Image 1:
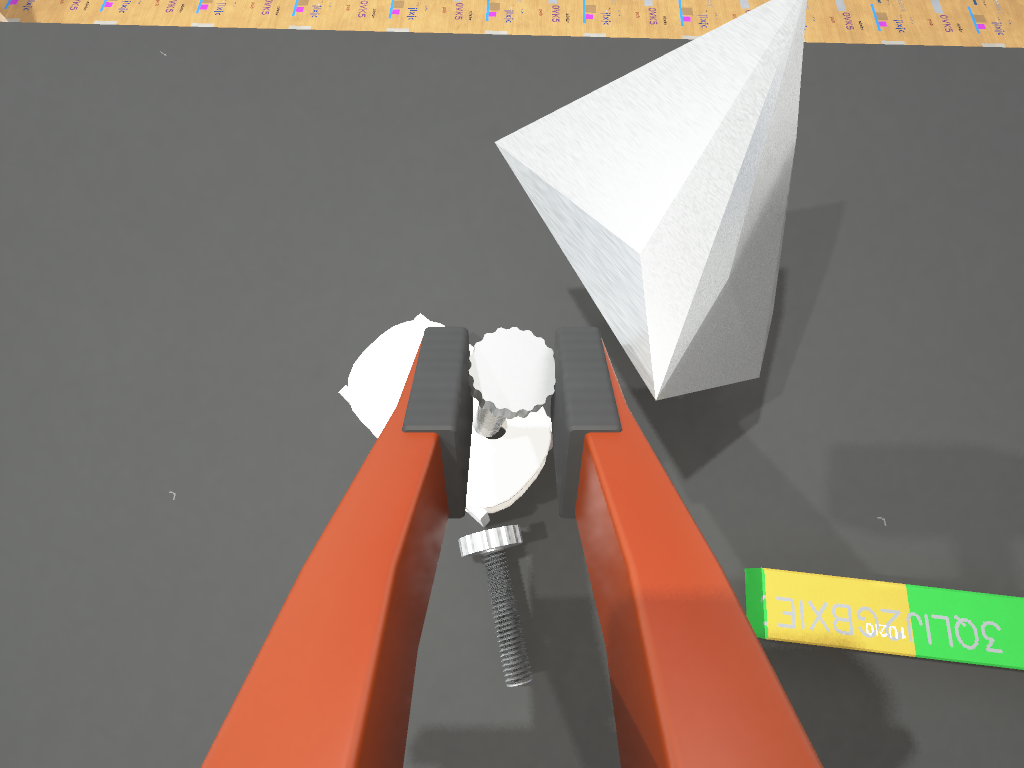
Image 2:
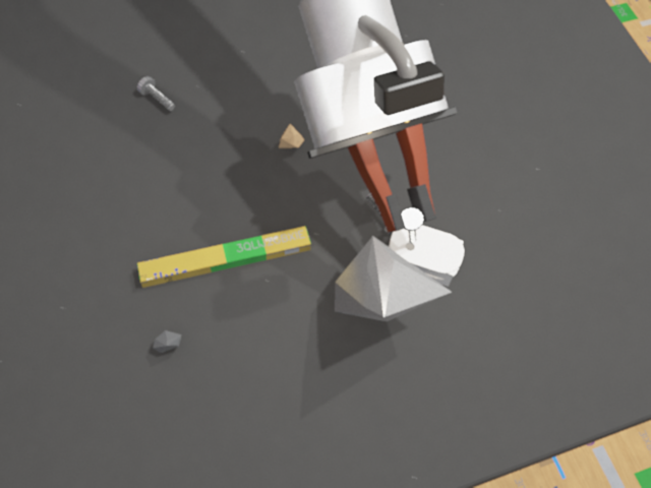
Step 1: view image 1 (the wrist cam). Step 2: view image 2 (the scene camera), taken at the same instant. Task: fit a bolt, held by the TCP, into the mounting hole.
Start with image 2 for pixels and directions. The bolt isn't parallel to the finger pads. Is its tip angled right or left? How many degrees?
right, 11°
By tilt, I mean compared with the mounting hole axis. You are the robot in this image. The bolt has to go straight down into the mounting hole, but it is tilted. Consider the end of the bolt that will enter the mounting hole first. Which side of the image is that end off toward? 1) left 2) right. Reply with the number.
2
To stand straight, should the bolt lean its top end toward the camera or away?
away
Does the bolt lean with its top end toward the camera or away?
toward
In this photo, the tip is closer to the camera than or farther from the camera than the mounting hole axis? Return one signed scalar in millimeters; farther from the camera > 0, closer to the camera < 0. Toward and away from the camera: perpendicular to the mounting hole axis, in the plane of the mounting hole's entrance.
2.7
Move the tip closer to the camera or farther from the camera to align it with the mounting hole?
closer
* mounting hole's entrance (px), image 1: [493, 425]
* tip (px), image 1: [486, 424]
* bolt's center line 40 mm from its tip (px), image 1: [512, 371]
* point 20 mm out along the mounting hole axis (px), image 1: [490, 404]
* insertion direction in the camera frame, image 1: [0.00, 0.35, 0.94]
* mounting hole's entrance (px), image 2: [410, 246]
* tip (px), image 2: [412, 239]
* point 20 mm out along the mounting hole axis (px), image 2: [413, 235]
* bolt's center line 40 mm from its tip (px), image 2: [411, 219]
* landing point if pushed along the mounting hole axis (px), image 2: [410, 244]
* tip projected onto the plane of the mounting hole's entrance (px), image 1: [487, 432]
